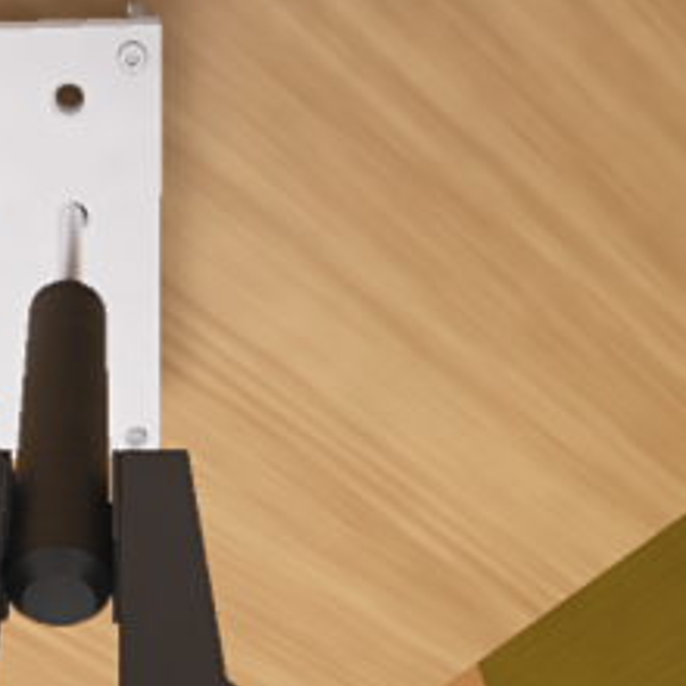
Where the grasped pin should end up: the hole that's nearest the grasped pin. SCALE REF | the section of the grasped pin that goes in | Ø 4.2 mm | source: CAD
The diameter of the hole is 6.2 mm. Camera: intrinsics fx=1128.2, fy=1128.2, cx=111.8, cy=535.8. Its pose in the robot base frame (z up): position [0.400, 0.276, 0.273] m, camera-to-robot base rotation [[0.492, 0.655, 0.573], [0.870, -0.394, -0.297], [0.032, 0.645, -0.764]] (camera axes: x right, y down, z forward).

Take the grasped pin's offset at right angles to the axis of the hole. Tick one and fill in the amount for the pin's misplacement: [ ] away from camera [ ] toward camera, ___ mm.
Away from camera, 5 mm
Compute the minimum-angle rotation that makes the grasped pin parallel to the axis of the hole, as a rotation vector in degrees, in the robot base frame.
[-1, 1, 0]
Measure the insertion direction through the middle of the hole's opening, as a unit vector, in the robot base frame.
[0.00, 0.00, -1.00]
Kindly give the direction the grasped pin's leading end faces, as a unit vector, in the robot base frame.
[0.01, 0.01, -1.00]
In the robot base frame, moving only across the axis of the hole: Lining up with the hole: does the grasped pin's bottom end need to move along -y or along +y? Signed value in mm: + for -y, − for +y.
-2
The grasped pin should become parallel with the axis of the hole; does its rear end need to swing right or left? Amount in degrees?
right, 1 deg
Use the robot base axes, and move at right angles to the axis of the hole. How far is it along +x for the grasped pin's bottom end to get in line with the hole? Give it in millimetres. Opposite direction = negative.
-4
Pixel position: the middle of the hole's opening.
[69, 100]
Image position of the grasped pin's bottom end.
[71, 201]
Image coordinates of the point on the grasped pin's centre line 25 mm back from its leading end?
[69, 266]
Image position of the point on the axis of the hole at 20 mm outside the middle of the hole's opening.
[69, 139]
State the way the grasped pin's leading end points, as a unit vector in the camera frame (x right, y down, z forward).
[-0.02, -0.64, 0.77]
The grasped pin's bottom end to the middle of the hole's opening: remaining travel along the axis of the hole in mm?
36 mm
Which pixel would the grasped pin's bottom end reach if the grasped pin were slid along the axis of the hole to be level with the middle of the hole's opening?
[70, 126]
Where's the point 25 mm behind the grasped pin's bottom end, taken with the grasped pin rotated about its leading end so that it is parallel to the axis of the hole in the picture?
[71, 267]
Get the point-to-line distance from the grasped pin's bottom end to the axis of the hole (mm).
5 mm
